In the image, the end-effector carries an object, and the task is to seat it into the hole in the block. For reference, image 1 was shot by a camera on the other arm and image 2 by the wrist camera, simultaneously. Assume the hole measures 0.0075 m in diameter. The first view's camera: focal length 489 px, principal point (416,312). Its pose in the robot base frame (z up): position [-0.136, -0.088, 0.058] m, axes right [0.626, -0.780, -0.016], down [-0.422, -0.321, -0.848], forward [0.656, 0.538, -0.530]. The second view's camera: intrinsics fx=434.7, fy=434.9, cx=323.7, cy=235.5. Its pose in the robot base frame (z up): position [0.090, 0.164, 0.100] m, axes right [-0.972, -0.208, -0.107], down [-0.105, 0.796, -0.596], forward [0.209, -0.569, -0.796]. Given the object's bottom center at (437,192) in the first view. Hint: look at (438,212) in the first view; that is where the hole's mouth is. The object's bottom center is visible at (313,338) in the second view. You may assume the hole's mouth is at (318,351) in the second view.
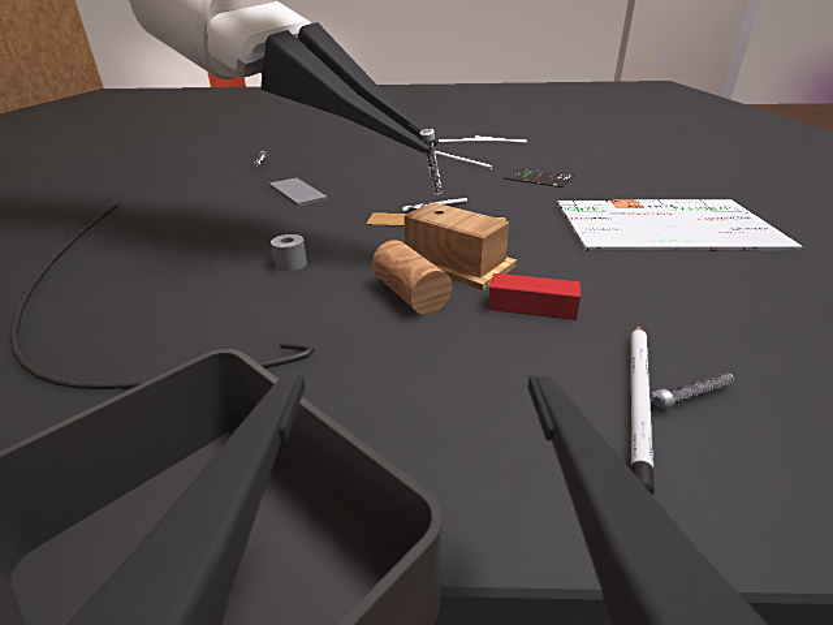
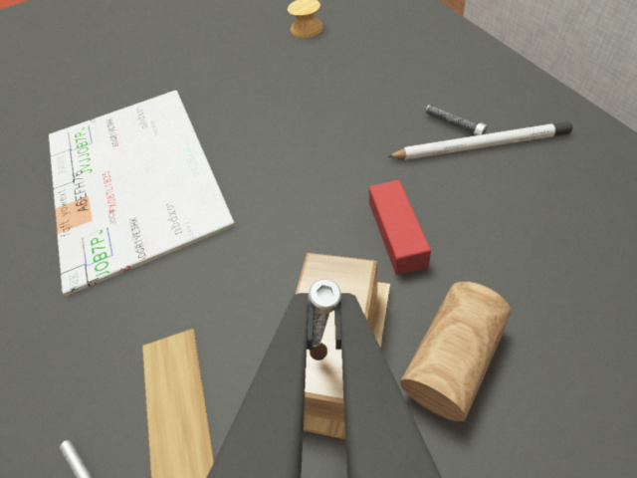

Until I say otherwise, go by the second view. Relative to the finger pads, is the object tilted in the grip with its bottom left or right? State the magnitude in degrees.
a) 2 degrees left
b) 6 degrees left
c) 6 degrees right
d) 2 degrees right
b

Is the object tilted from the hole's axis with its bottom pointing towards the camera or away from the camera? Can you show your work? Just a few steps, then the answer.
Bottom at (313,338)
30 mm back along its center line: (321,308)
If it were straight, that would be at (301,299)
The difference has a component of 13.2 px towards the camera
At about 2.86 px/mm, that's 13.2 / 2.86 = 4.6 mm
Its tail end leans asin(4.6 / 30) = 9° that way, so its bottom points away from the camera
=> away

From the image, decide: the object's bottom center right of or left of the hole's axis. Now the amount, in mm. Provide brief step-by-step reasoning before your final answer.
Bottom at (313,338), hole at (318,351)
Gap along the axis ≈ 13.6 mm
Pushed straight in, it lands at (318,353)
Its miss has a component of 0.8 px left
Scale that way ≈ 2.57 px/mm
Offset = 0.8 / 2.57 = 0.3 mm
=> 0.3 mm left
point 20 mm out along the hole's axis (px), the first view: (438,183)
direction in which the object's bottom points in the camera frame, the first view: [0.20, 0.75, 0.63]
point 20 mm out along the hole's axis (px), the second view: (311,329)
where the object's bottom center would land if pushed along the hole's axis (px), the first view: (437,212)
